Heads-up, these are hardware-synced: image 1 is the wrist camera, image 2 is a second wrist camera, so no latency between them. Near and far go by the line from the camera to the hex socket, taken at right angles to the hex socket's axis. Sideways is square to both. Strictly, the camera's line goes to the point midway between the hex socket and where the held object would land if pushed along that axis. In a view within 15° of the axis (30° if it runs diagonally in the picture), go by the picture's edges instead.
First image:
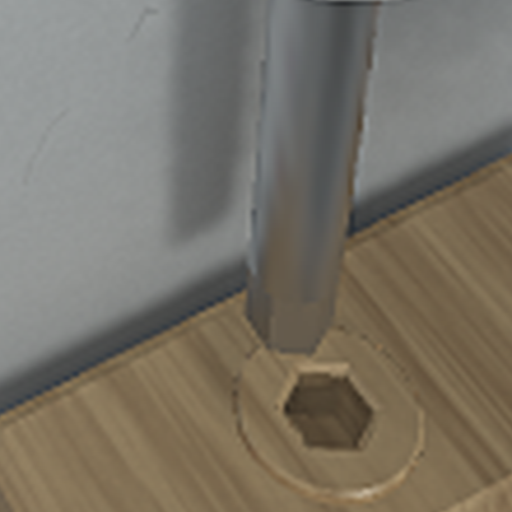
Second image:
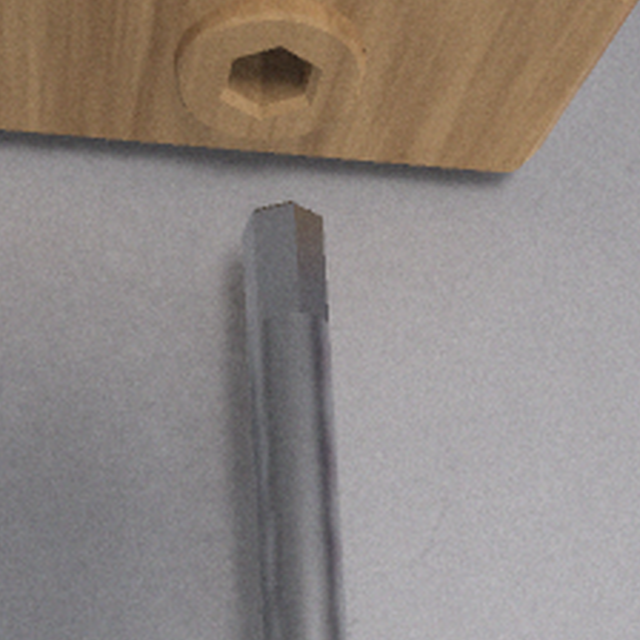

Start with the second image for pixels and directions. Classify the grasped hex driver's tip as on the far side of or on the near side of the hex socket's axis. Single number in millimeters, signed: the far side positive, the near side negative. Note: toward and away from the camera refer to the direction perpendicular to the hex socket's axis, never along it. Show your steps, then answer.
The second image: leading end at (281, 220), hex socket at (269, 84)
The first image: leading end at (288, 321), hex socket at (328, 405)
Let g be the gap along the axis, d the offset away from the second image's camera, and s the offset to the right in the second image
s ≈ 1.0 mm
In the second image it looks 10.2 mm out along the axis: 0.83 g + 0.56 d = 10.2
In the first image it looks -4.8 mm across the axis (right is positive): -0.88 d - 0.47 s = -4.8
Solving: g = 9.0 mm, d = 4.9 mm
So: +4.9

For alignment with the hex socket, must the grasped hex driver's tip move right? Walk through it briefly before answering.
Leading end at (281, 220), hex socket at (269, 84)
Gap along the axis ≈ 9.0 mm
Pushed straight in, it lands at (281, 120)
Its miss has a component of 11.9 px right
Scale that way ≈ 11.52 px/mm
Offset = 11.9 / 11.52 = 1.0 mm
So: no

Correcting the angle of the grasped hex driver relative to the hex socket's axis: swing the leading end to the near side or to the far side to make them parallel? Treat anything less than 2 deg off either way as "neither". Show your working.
If it were straight, the grasped hex driver would be seen about 61° from end-on
It's seen about 62° from end-on
Its back end leans 62 - 61 = 1° to the far side, so its leading end points to the near side
So: neither

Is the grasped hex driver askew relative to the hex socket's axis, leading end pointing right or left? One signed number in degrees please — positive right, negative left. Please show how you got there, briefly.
Leading end at (281, 220)
30 mm back along its center line: (300, 558)
If it were straight, that would be at (281, 557)
The difference has a component of 19.1 px right
At about 11.39 px/mm, that's 19.1 / 11.39 = 1.7 mm
Its back end leans asin(1.7 / 30) = 3° that way, so its leading end points left
So: -3
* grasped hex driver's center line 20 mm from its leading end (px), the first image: (301, 200)
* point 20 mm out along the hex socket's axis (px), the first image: (358, 289)
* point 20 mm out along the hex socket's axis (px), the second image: (269, 316)
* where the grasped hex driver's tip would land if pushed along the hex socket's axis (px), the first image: (277, 371)

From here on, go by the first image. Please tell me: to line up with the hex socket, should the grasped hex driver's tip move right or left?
right

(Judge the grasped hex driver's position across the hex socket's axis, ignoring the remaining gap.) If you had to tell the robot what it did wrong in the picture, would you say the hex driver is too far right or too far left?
I'd say it's too far left.
